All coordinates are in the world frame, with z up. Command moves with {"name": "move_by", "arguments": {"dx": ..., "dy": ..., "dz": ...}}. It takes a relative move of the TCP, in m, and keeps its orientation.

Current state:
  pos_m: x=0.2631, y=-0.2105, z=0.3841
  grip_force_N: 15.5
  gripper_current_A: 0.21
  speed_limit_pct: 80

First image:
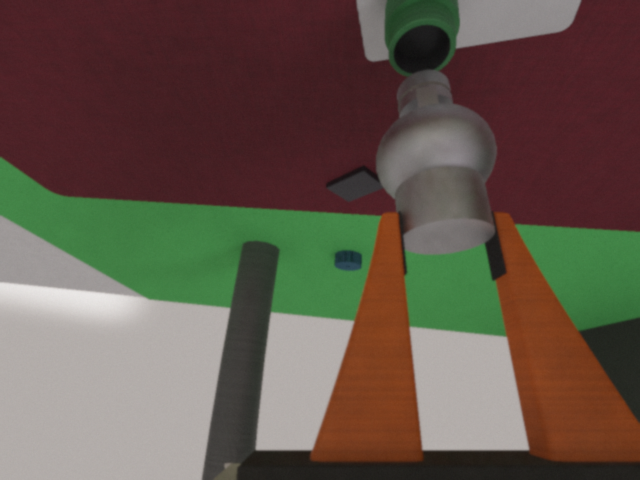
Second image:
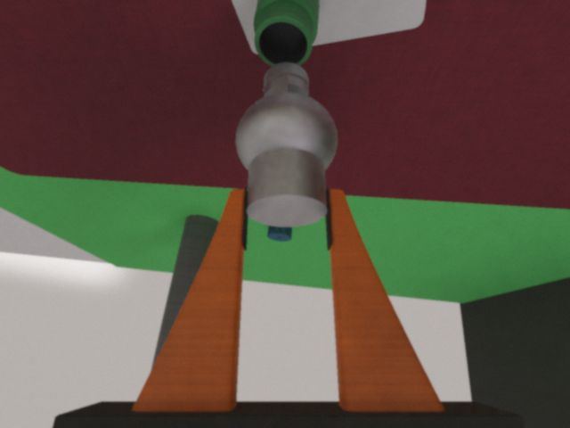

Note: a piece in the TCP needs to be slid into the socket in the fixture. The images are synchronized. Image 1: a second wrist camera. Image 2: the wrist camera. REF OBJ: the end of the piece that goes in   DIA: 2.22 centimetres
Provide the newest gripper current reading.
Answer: 0.21 A
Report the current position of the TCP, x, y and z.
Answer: x=0.2631, y=-0.2105, z=0.3841
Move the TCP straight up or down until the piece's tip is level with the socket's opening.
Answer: {"name": "move_by", "arguments": {"dx": 0.0000, "dy": 0.0000, "dz": -0.0119}}
